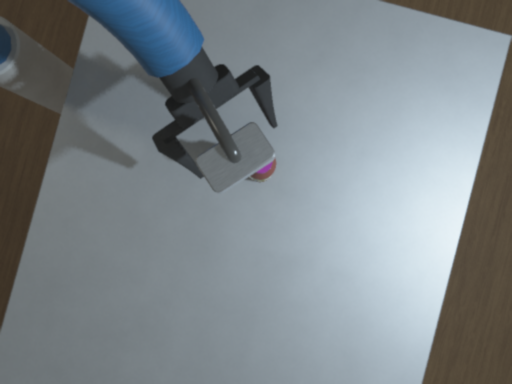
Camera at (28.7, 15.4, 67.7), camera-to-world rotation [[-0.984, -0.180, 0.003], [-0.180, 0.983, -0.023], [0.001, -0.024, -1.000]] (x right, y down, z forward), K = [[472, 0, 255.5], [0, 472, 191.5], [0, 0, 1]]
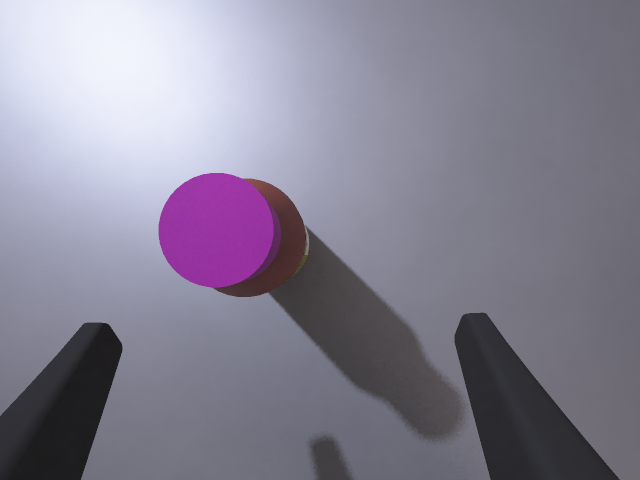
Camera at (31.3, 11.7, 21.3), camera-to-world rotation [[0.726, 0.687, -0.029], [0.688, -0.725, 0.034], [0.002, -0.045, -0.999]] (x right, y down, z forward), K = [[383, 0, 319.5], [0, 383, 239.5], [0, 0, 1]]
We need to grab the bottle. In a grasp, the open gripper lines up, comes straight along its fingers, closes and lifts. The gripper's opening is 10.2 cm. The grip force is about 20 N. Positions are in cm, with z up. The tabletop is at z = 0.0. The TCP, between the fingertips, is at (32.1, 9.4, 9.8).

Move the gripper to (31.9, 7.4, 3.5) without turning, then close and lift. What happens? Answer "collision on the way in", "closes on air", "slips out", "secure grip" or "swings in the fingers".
closes on air
